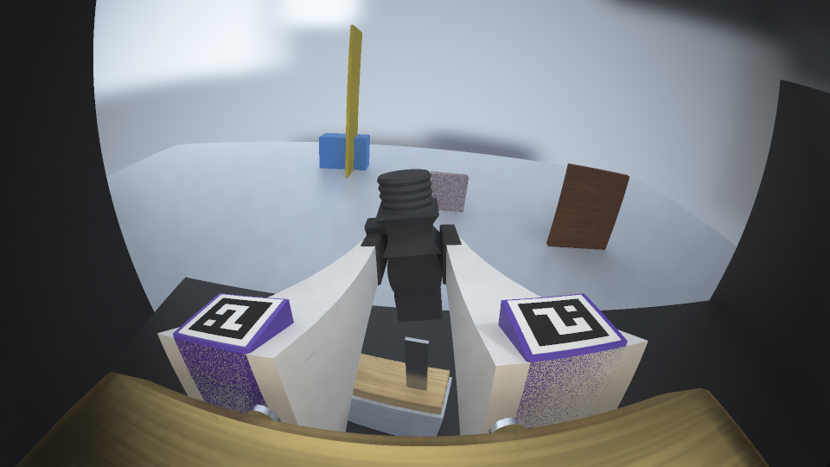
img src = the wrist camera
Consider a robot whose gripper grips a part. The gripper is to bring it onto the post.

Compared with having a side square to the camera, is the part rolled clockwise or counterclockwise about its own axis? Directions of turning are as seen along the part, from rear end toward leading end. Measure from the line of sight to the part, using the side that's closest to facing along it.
clockwise

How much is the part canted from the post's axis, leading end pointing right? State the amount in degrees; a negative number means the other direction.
+5.2

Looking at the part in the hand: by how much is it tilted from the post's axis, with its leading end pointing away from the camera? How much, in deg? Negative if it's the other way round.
+0.9

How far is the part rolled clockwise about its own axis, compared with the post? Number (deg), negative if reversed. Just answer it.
-12.6

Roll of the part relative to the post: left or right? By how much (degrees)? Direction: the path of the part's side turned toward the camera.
right, 12.6 degrees

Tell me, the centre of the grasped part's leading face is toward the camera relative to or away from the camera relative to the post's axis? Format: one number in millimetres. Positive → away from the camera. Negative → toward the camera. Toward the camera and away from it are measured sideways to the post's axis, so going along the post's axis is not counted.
-2

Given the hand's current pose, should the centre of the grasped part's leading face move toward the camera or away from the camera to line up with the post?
away

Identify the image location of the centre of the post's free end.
(416, 340)

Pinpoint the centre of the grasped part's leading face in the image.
(420, 313)

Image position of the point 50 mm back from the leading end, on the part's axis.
(411, 239)

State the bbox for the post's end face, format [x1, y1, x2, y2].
[404, 336, 429, 343]

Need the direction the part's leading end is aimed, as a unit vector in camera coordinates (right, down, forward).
[0.12, 0.89, 0.44]

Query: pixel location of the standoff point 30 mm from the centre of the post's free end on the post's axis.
(416, 305)

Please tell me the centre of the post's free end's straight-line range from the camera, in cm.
19.8 cm

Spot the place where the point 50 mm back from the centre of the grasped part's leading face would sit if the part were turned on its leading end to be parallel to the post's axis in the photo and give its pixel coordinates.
(420, 238)

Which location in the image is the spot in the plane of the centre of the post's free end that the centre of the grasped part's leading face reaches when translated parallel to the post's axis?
(420, 342)
